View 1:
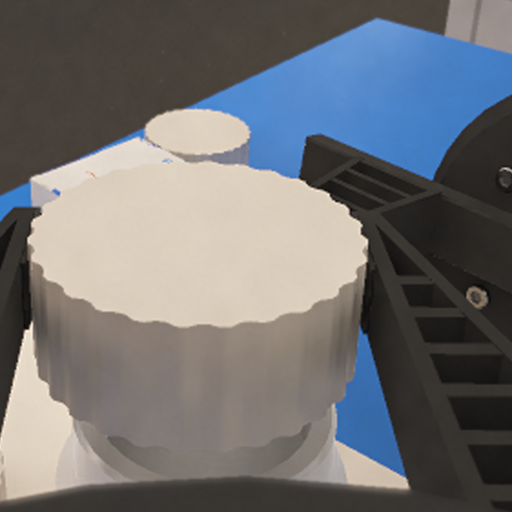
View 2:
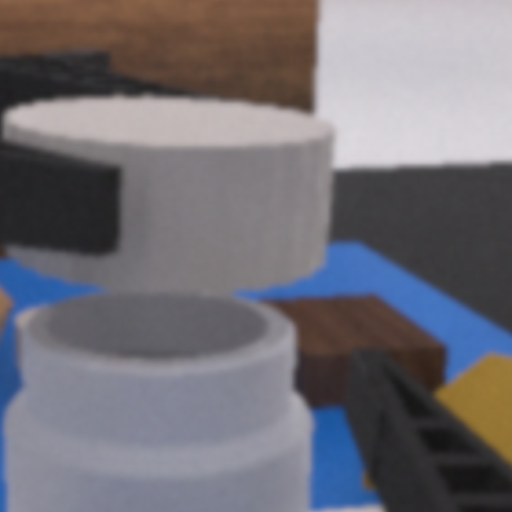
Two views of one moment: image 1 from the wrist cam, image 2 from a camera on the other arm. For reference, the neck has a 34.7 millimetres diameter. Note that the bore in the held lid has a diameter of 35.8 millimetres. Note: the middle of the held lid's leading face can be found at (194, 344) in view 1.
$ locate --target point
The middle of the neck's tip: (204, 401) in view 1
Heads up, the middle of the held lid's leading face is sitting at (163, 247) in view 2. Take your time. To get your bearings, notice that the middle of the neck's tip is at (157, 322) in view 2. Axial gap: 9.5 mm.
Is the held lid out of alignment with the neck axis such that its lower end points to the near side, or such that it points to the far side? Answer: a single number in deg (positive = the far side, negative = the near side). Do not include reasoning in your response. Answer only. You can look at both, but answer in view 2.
1
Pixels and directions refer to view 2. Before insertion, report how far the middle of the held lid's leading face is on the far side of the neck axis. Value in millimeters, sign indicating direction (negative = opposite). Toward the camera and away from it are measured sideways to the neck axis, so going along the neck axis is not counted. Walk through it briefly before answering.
View 2: lower end at (163, 247), neck at (157, 322)
View 1: lower end at (194, 344), neck at (204, 401)
Let g be the gap along the axis, d the offset away from view 2's camera, and s the offset to the right in view 2
s ≈ 0.7 mm
In view 2 it looks 9.5 mm out along the axis: 0.95 g + 0.3 d = 9.5
In view 1 it looks -1.5 mm across the axis (right is positive): -0.75 d - 0.66 s = -1.5
Solving: g = 9.6 mm, d = 1.4 mm
Final answer: 1.4
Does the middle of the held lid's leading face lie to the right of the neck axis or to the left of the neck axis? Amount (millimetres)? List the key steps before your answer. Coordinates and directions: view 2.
Lower end at (163, 247), neck at (157, 322)
Gap along the axis ≈ 9.5 mm
Pushed straight on, it lands at (163, 319)
Its miss has a component of 5.8 px right
Scale that way ≈ 7.81 px/mm
Offset = 5.8 / 7.81 = 0.7 mm
Final answer: 0.7 mm right
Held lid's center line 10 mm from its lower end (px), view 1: (196, 276)
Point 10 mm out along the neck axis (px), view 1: (207, 340)
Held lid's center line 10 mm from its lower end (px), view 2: (166, 169)
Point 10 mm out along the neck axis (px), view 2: (157, 246)
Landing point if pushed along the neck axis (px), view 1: (192, 402)
